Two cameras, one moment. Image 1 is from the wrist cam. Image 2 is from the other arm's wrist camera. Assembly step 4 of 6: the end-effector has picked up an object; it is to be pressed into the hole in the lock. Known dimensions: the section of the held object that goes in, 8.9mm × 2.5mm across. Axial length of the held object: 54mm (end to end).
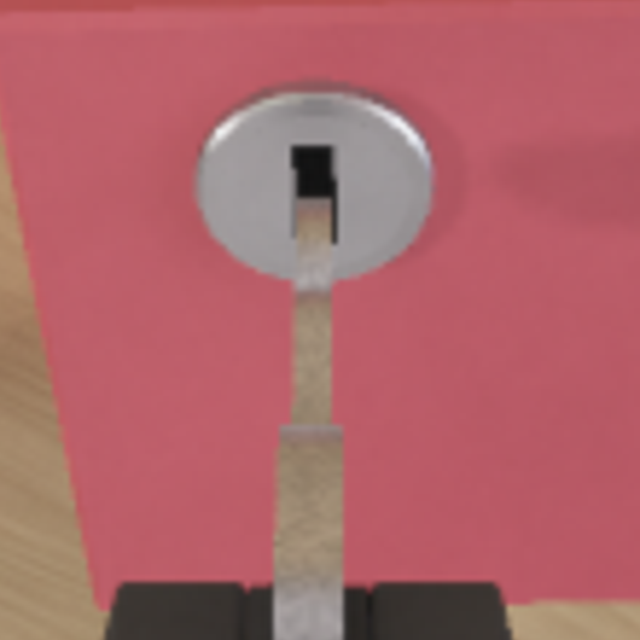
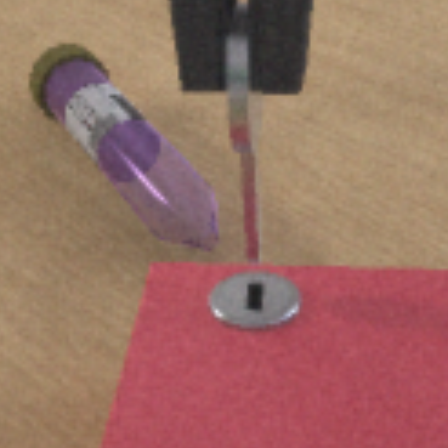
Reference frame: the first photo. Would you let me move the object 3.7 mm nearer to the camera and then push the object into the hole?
No. That move goes the wrong way. Shift the object 3.7 mm further from the camera. Then slide it straight in.
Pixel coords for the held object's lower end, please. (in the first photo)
[314, 211]
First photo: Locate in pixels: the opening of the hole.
[314, 195]
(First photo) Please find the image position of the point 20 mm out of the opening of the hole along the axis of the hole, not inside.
[315, 377]
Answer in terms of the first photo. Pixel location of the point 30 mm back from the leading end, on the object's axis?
[310, 522]
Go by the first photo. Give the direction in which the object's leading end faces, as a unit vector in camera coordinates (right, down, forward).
[0.01, -0.76, 0.65]
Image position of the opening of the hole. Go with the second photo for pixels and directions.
[254, 296]
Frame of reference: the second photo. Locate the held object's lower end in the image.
[255, 259]
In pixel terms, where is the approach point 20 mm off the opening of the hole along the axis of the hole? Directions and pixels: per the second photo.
[251, 213]
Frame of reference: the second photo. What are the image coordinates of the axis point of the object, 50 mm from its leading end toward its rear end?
[244, 32]
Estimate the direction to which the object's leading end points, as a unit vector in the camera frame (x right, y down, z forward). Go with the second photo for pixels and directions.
[0.07, 0.85, 0.52]
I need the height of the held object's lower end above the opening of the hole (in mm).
6.4 mm
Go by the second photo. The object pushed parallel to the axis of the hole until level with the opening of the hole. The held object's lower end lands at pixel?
[256, 285]
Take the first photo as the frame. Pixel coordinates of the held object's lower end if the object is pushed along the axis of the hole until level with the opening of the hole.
[314, 157]
